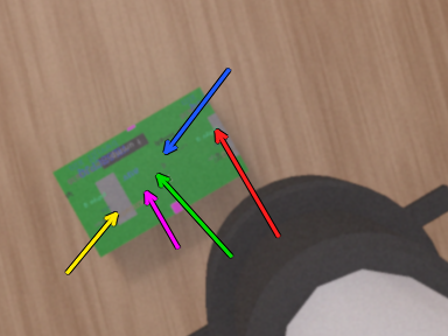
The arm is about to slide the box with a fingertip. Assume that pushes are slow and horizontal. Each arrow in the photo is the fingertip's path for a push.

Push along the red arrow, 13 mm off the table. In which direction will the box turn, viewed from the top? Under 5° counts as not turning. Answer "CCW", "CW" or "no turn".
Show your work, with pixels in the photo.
The push goes from (278, 235) to (217, 131).
In the photo, it goes mostly up.
The center of mass is at (152, 170).
The push's line passes right of the center of mass.
Pushing up, right of the center of mass, turns it counterclockwise.
Answer: CCW
